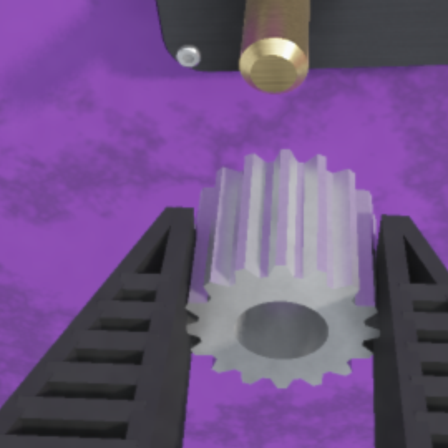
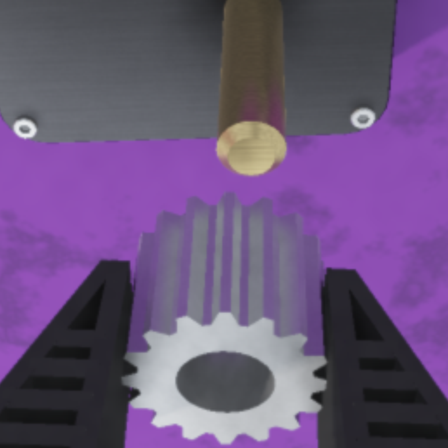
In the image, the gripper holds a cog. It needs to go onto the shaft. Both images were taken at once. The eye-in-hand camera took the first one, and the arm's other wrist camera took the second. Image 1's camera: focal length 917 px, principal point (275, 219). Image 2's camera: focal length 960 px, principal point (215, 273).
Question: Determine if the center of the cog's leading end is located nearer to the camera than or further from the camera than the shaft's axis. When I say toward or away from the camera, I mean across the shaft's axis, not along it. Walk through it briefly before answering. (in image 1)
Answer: Image 1: leading end at (285, 216), shaft at (273, 73)
Image 2: leading end at (229, 262), shaft at (251, 156)
Let g be the gap along the axis, d the offset away from image 1's camera, and s the offset to the right in image 1
s ≈ 3.0 mm
In image 1 it looks 20.3 mm out along the axis: 0.6 g + 0.8 d - 0.01 s = 20.3
In image 2 it looks 14.5 mm out along the axis: 0.63 g - 0.78 d - 0.04 s = 14.5
Solving: g = 28.3 mm, d = 4.2 mm
Final answer: Further
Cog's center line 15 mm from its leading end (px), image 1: (282, 296)
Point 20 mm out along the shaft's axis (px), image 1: (268, 155)
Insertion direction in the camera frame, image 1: [0.03, -0.71, 0.70]
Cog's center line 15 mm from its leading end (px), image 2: (226, 346)
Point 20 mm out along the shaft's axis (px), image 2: (249, 242)
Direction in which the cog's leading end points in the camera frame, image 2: [0.03, -0.71, 0.70]
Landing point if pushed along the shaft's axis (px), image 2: (234, 135)
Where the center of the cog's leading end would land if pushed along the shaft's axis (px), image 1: (290, 94)
